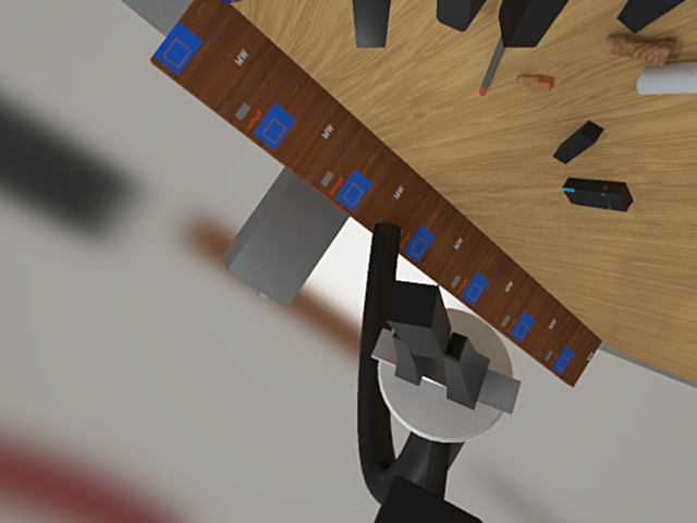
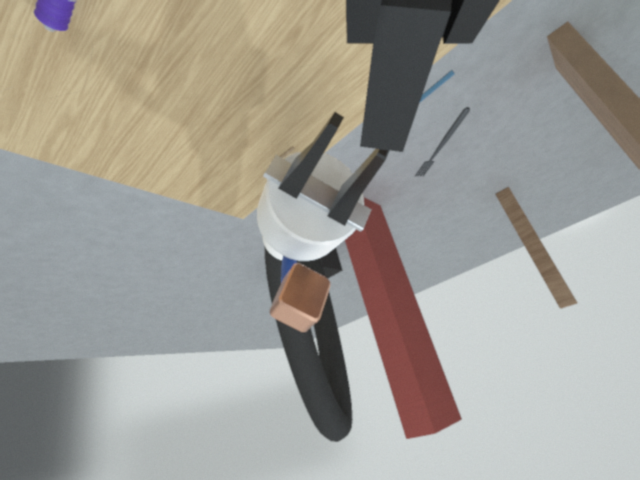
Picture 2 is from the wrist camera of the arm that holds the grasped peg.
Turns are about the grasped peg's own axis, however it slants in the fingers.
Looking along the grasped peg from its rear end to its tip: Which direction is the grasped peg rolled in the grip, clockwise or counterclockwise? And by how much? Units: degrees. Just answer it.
clockwise, 10 deg

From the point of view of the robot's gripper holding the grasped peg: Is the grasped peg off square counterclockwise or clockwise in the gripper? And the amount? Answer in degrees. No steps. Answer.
clockwise, 10 deg
